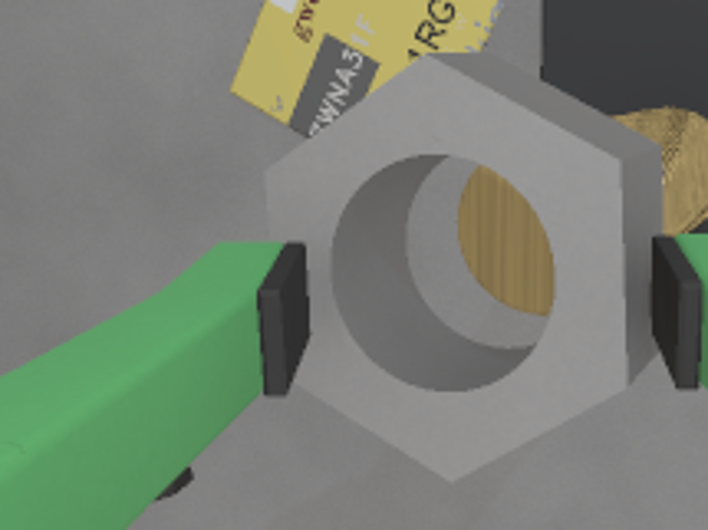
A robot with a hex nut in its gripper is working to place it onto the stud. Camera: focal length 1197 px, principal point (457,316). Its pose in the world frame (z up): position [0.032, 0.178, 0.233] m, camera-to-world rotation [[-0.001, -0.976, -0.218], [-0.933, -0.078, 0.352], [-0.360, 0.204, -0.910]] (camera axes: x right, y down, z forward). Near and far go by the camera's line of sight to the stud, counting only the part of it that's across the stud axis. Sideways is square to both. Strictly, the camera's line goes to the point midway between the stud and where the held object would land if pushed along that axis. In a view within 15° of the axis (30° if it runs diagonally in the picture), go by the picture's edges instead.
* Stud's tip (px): (538,228)
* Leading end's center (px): (502,246)
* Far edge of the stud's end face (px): (468,261)
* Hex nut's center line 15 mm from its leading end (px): (457,266)
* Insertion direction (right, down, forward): [0.36, -0.20, 0.91]
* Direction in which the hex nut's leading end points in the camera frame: [0.35, -0.20, 0.91]
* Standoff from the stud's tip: 14 mm
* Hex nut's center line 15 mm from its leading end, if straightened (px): (456,267)
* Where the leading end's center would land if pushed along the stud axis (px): (537,229)

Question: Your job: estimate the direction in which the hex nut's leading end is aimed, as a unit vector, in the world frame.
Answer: [0.00, 0.01, -1.00]

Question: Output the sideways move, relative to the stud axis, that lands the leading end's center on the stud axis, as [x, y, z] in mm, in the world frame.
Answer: [0.2, -0.1, 0.0]

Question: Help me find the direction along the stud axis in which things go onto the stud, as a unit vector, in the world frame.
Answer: [0.00, 0.00, -1.00]
